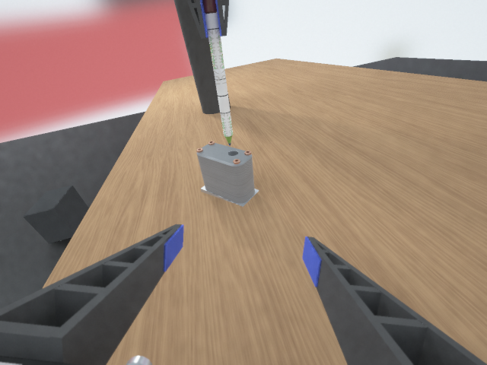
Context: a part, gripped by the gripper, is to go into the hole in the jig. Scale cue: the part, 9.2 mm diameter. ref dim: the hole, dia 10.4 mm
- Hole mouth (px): (233, 153)
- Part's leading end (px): (229, 145)
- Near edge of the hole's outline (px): (233, 155)
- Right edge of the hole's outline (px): (238, 152)
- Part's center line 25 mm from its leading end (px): (226, 121)
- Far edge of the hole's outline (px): (232, 150)
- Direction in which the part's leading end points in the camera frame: [0.09, 0.80, 0.59]
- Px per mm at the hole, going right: 1.0
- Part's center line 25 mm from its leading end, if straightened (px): (226, 121)
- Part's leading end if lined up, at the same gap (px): (232, 146)
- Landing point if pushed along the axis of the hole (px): (230, 151)
